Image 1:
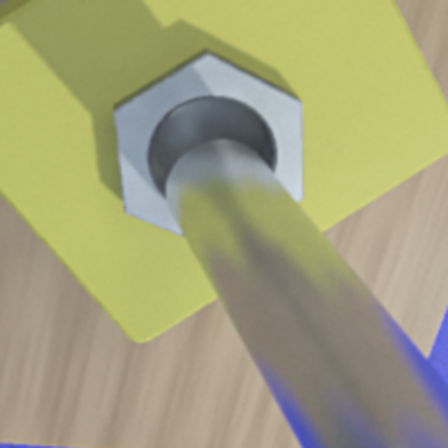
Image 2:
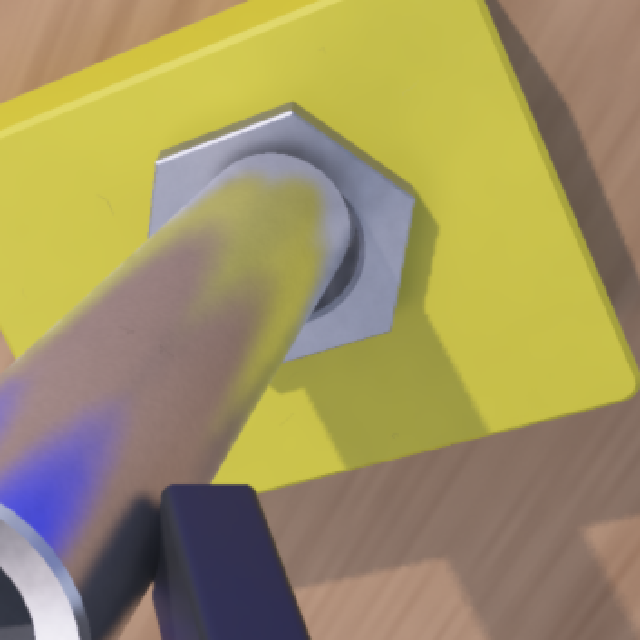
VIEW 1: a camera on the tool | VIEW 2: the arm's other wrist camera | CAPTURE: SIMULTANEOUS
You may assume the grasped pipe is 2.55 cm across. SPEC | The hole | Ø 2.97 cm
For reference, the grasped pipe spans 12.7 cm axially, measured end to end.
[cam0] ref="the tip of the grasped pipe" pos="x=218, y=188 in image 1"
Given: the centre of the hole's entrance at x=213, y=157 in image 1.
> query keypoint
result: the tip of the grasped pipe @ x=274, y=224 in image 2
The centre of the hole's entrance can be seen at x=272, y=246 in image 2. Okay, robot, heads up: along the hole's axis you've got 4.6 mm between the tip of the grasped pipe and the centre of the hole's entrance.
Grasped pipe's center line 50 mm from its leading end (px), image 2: x=195, y=320

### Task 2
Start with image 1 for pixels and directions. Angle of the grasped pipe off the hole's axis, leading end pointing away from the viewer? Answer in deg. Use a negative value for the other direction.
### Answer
-6.7

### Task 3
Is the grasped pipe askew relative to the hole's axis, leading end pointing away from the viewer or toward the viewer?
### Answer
Toward
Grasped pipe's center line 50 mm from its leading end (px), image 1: x=290, y=293

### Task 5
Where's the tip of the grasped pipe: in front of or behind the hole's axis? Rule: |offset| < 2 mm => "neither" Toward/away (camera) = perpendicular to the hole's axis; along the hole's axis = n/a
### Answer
Behind

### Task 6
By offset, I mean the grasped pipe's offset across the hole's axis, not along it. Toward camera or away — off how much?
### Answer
6.2 mm away from the camera.

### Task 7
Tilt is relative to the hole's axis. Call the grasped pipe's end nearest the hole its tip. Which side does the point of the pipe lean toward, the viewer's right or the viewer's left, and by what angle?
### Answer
The viewer's left, 9.1°

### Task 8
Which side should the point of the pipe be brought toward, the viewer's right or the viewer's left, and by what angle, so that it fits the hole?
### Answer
The viewer's right, 9.1°
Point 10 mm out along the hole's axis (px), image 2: x=269, y=269
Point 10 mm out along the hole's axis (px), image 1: x=218, y=171
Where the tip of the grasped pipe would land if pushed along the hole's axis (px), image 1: x=216, y=181
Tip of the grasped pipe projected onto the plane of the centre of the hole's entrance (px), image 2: x=275, y=214
